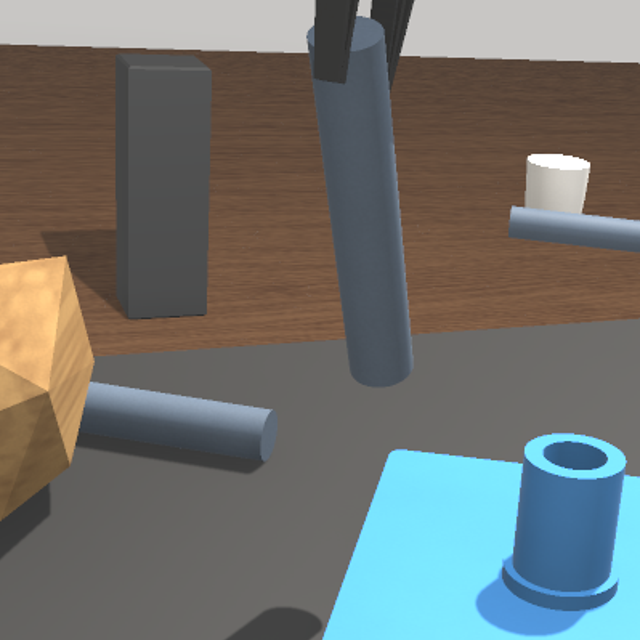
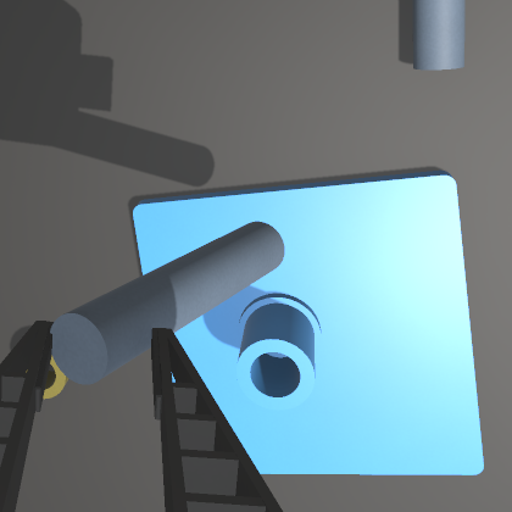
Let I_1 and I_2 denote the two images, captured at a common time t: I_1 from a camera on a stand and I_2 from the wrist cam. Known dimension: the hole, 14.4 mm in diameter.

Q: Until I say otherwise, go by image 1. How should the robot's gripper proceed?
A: Swing the gripped part's rear end 6 degrees right and 21 degrees to the far side, pivoting on its tip. Move the gripped part 43.9 mm right and 4.7 mm to the near side. Then push it straight in.
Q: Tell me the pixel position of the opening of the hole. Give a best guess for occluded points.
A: (575, 455)
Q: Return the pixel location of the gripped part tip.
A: (381, 365)
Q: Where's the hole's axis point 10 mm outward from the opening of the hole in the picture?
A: (580, 413)
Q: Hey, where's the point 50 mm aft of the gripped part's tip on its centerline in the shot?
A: (360, 173)
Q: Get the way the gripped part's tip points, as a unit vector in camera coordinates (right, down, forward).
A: [0.01, 0.77, 0.64]
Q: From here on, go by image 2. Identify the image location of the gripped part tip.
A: (260, 246)
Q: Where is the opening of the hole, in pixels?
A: (275, 375)
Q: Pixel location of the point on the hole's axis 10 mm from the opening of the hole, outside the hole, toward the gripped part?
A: (273, 391)
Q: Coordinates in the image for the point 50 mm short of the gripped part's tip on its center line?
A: (161, 302)
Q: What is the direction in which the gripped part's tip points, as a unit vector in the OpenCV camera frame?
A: [0.60, -0.14, 0.79]
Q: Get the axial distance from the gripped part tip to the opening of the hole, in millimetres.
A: 14.8 mm
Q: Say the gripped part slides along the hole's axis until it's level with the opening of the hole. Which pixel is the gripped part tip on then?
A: (263, 230)
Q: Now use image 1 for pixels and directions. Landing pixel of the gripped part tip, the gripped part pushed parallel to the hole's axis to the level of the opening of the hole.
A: (377, 428)
